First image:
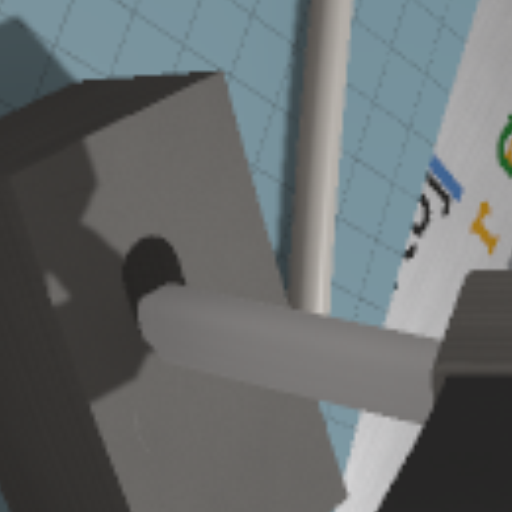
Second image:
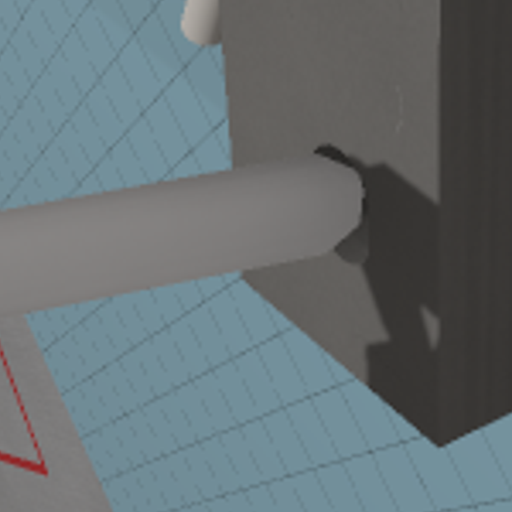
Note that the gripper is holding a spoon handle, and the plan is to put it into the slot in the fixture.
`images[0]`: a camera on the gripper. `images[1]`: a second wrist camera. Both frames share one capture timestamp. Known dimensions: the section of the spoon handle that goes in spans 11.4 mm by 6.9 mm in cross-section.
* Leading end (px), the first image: [149, 318]
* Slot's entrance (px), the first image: [156, 287]
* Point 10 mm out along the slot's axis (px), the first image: [202, 292]
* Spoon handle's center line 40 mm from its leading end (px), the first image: [391, 374]
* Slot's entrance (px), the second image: [340, 205]
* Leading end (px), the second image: [351, 198]
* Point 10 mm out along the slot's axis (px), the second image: [263, 237]
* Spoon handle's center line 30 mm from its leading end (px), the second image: [93, 247]
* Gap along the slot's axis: 1 mm
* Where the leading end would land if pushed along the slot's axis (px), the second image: [357, 195]
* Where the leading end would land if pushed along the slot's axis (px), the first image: [146, 318]
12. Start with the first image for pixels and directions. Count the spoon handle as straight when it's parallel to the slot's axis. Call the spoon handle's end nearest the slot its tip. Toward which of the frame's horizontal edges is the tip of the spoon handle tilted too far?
Toward the top edge
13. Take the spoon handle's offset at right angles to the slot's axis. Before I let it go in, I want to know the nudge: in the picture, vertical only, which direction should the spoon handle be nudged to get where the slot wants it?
Up
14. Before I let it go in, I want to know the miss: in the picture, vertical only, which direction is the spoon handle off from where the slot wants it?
Down
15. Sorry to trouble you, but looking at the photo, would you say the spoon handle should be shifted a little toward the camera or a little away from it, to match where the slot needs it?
away
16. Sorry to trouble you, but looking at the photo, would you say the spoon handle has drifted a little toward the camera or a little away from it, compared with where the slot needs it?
toward
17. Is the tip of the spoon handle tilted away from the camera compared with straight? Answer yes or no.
no
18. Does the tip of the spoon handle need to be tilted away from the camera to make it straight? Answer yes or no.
yes
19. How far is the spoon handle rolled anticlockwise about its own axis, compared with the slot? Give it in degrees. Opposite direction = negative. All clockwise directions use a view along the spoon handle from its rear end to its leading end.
2
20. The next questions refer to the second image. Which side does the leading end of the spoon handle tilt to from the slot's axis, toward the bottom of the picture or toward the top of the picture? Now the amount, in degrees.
Down, 11 degrees
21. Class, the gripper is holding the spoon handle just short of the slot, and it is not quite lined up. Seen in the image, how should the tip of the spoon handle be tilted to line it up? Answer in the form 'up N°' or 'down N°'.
up 11°
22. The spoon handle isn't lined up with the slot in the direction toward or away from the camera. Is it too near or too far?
Too near
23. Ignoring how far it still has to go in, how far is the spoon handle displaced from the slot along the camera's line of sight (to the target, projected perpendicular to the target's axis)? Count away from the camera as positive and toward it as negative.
-4 mm
